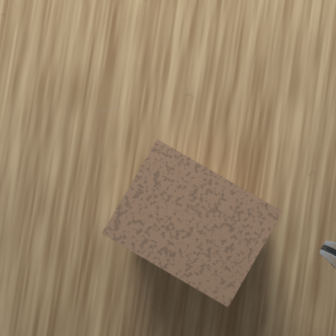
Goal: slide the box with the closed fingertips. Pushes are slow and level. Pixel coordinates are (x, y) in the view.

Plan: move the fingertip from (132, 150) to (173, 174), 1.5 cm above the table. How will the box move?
It slides, and turns clockwise by about 5° (seen from above).
